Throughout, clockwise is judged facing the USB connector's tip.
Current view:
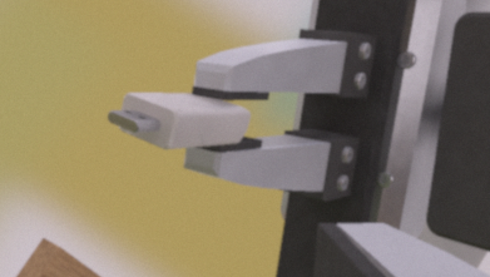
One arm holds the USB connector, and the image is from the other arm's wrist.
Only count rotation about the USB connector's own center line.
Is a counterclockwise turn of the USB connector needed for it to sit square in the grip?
Yes

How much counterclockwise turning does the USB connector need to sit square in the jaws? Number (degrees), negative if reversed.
8
